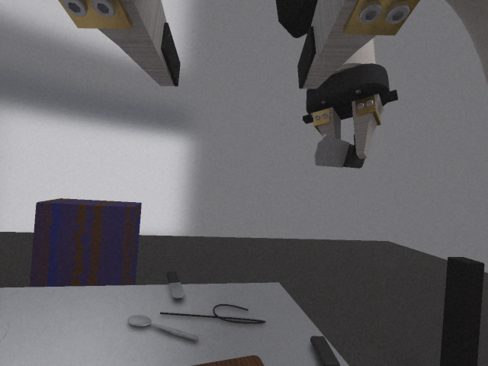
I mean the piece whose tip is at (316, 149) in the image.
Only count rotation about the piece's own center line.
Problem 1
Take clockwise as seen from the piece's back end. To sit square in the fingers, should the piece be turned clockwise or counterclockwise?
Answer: clockwise
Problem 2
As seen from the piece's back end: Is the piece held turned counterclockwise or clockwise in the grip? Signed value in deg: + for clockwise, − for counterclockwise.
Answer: -23
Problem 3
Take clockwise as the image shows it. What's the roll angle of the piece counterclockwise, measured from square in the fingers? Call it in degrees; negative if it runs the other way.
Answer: -23
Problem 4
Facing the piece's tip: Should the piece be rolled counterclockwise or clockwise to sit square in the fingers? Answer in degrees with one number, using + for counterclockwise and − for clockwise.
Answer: 23
